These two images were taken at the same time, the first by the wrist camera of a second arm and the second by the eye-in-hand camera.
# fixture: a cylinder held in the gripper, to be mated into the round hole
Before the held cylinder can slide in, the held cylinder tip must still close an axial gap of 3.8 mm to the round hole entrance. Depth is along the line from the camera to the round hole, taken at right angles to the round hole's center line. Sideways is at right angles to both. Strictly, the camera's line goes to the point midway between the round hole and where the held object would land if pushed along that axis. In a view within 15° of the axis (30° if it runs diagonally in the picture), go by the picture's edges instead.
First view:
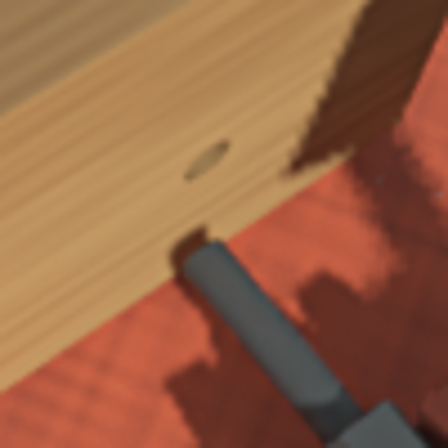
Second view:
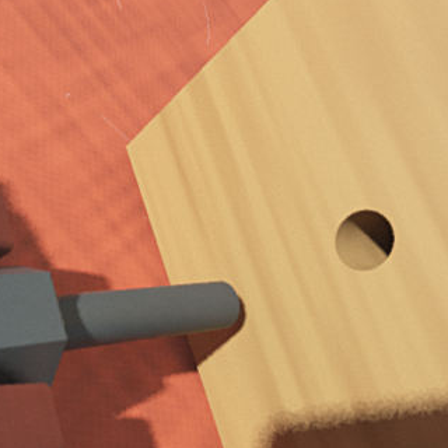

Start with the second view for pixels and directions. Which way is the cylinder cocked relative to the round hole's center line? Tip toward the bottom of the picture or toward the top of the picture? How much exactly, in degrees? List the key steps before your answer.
Tip at [223, 304]
30 mm back along its center line: [80, 320]
If it were straight, that would be at [86, 316]
The difference has a component of 4.5 px toward the bottom of the picture
At about 6.6 px/mm, that's 4.5 / 6.6 = 0.7 mm
Its tail end leans asin(0.7 / 30) = 1° that way, so its tip points toward the top of the picture
Answer: 1° up

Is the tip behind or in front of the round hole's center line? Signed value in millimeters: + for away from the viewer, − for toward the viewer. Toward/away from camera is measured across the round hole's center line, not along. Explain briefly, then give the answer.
The second view: tip at [223, 304], round hole at [363, 240]
The first view: tip at [200, 252], round hole at [207, 160]
Let g be the gap along the axis, d the offset away from the second view's camera, and s the offset downward in the second view
s ≈ 9.2 mm
In the second view it looks 21.6 mm out along the axis: 0.49 g + 0.87 d - 0.08 s = 21.6
In the first view it looks 10.7 mm out along the axis: 0.95 g + 0.21 d + 0.22 s = 10.7
Solving: g = 3.9 mm, d = 23.4 mm
Answer: 23.4

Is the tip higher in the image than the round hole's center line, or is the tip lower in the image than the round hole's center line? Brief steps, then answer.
Tip at [223, 304], round hole at [363, 240]
Gap along the axis ≈ 3.8 mm
Pushed straight in, it lands at [238, 303]
Its miss has a component of 55.7 px toward the bottom of the picture
Scale that way ≈ 6.07 px/mm
Offset = 55.7 / 6.07 = 9.2 mm
Answer: Lower

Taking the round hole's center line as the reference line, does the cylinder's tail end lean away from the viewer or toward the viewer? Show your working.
Tip at [223, 304]
30 mm back along its center line: [80, 320]
If it were straight, that would be at [86, 316]
The difference has a component of 6.3 px away from the viewer
At about 3.78 px/mm, that's 6.3 / 3.78 = 1.7 mm
Its tail end leans asin(1.7 / 30) = 3° that way, so its tip points toward the viewer
Answer: Away

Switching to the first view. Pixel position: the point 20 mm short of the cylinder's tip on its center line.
[277, 346]

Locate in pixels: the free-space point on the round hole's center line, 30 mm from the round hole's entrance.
[335, 306]

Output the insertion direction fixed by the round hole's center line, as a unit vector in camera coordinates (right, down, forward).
[-0.60, -0.71, 0.38]

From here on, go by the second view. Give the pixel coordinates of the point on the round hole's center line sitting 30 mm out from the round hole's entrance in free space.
[223, 240]

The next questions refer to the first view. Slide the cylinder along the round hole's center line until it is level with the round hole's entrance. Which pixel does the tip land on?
[186, 236]
